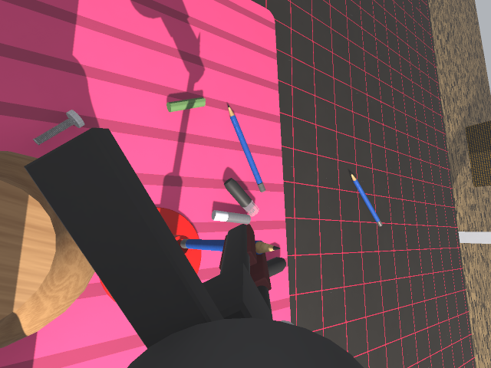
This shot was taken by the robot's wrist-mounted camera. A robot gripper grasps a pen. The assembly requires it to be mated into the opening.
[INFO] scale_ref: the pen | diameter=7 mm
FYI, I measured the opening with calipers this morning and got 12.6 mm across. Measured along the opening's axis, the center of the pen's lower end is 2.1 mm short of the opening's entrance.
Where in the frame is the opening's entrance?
(180, 247)
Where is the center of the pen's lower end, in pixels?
(184, 243)
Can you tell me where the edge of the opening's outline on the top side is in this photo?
(182, 239)
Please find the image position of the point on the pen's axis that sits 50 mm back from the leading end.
(214, 245)
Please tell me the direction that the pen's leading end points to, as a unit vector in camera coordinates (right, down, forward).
[-0.58, 0.16, 0.80]
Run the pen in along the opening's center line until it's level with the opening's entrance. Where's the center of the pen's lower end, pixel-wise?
(183, 243)
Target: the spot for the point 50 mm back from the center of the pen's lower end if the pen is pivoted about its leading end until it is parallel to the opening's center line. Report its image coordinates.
(211, 247)
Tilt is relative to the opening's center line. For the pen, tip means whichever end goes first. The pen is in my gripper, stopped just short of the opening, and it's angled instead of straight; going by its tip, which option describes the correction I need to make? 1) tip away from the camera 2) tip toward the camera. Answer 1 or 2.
1
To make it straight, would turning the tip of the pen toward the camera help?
No
